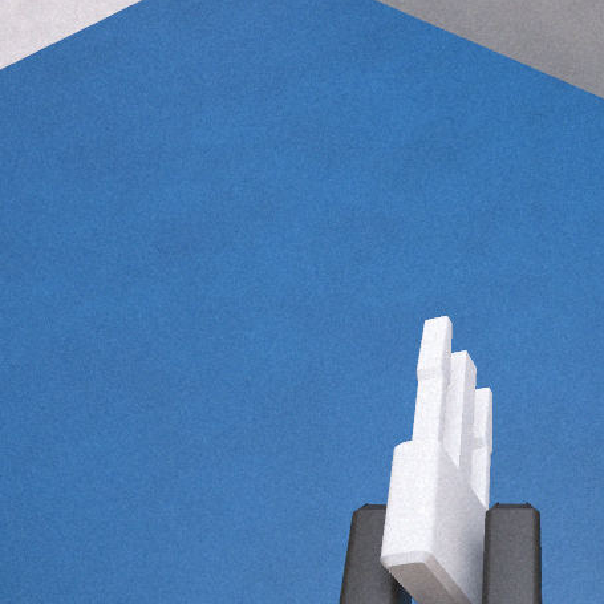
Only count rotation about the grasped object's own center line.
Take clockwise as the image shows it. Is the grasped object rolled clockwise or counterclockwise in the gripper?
counterclockwise
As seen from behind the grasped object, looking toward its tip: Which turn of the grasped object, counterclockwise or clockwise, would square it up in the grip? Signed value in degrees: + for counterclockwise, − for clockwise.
-16.4
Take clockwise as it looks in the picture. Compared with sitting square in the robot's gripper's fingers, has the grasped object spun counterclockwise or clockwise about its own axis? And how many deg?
counterclockwise, 16.4 degrees
